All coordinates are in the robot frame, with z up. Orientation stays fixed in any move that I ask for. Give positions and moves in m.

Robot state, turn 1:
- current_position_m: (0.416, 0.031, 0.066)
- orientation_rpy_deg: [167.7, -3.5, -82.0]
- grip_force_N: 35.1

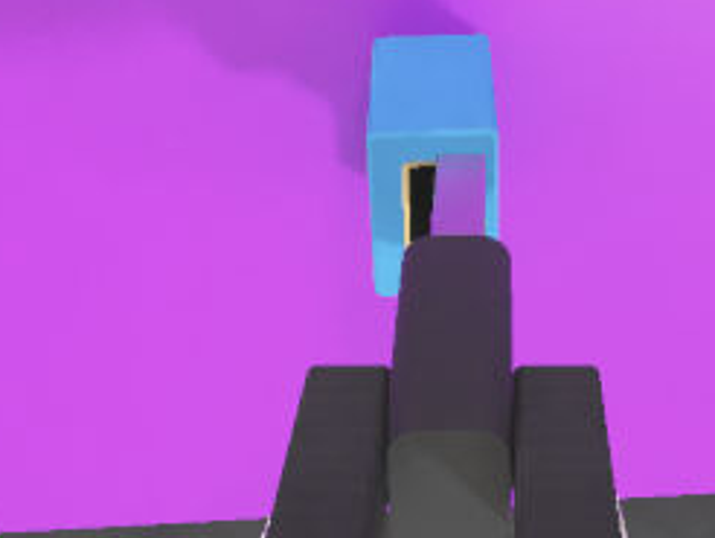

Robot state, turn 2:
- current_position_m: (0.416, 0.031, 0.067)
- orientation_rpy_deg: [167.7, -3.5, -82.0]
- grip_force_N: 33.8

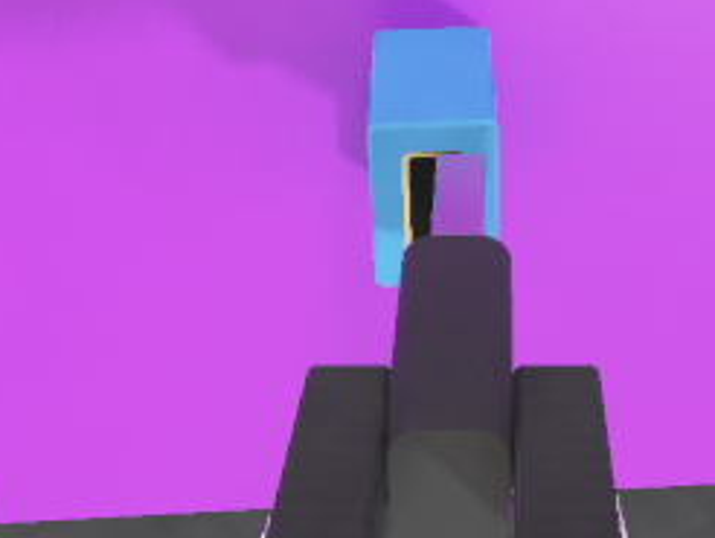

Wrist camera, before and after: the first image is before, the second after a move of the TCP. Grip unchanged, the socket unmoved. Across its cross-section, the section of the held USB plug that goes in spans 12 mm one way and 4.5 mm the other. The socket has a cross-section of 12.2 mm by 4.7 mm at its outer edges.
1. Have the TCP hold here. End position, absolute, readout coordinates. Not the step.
(0.416, 0.031, 0.067)
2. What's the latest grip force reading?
33.8 N
